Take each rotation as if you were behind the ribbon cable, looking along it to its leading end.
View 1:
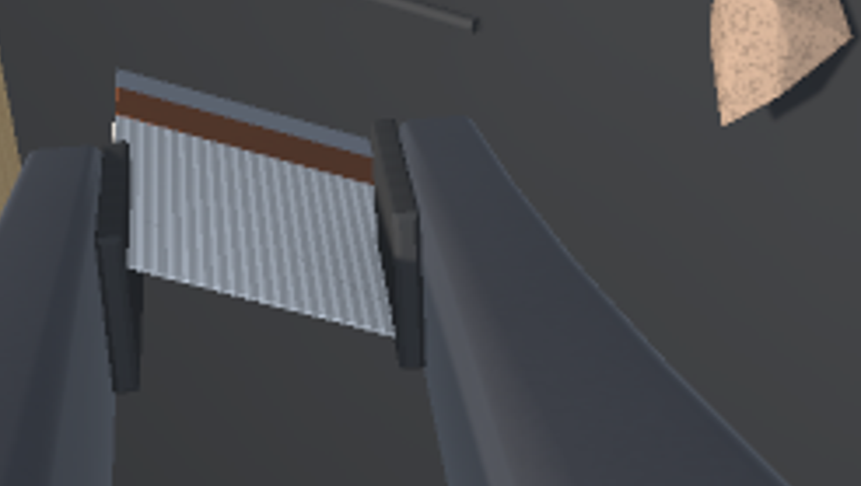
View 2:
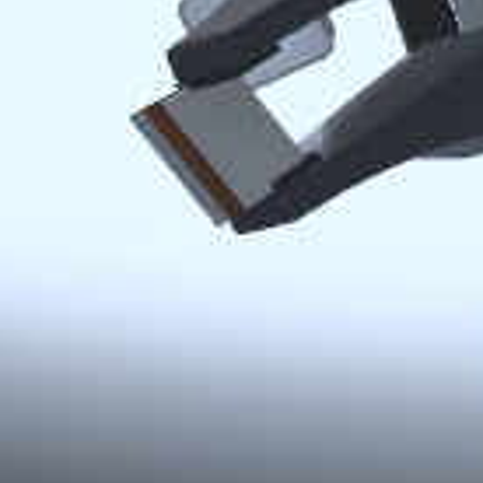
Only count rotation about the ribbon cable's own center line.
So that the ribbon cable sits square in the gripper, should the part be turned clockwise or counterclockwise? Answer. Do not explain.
Counterclockwise
